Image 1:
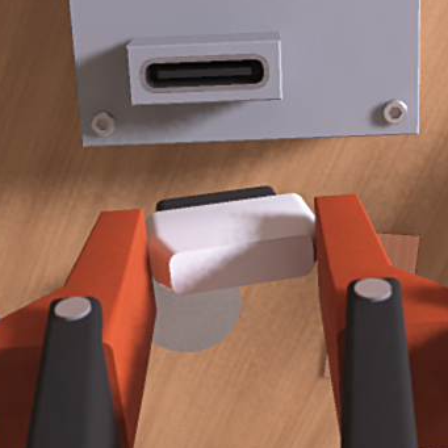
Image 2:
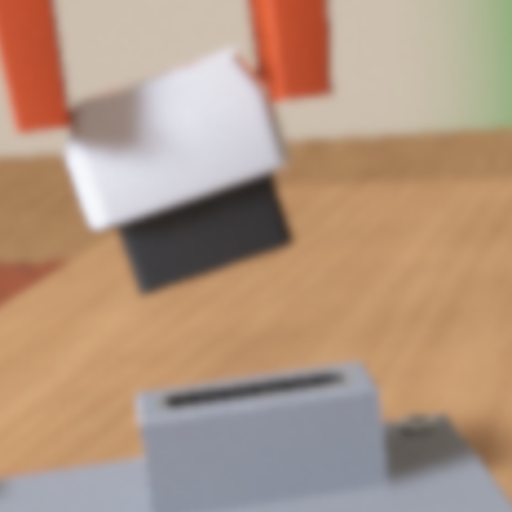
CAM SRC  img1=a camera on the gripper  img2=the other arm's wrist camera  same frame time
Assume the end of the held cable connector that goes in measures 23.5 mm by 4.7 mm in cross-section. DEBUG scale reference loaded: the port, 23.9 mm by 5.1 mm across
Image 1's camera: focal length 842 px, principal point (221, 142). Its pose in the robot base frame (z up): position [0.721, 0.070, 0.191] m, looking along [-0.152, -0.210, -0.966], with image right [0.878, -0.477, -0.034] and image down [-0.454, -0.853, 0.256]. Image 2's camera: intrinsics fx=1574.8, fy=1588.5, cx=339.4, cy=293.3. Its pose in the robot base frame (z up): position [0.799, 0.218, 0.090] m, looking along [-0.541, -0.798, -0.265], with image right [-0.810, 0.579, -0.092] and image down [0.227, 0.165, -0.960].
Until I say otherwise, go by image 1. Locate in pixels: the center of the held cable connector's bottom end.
(215, 203)
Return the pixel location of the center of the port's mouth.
(204, 73)
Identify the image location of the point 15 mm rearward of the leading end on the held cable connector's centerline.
(228, 233)
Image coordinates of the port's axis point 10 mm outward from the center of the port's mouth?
(201, 82)
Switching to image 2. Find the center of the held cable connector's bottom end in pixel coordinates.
(217, 268)
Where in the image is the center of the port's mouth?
(255, 389)
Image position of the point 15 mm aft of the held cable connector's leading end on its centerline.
(184, 168)
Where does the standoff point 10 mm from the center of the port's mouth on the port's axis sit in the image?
(247, 316)
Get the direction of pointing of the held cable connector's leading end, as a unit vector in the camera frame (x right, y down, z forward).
[0.29, 0.93, 0.24]
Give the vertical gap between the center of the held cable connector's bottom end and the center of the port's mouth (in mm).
11.0
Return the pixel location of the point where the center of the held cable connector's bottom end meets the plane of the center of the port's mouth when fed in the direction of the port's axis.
(225, 341)
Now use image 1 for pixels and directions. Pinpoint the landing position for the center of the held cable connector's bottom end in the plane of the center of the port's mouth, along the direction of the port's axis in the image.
(217, 186)
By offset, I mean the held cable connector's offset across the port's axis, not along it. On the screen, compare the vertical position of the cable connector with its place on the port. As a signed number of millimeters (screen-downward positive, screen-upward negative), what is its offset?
+23.7 mm
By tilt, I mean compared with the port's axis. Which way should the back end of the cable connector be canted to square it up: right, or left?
It should be canted left.
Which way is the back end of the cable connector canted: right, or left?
It's canted right.
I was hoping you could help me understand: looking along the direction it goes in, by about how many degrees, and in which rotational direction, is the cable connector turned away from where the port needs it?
2° counterclockwise
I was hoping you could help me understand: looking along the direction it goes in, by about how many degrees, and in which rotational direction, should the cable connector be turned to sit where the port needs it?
2° clockwise
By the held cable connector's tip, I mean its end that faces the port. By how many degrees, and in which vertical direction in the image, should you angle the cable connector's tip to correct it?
2° down
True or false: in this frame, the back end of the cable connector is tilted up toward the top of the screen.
False
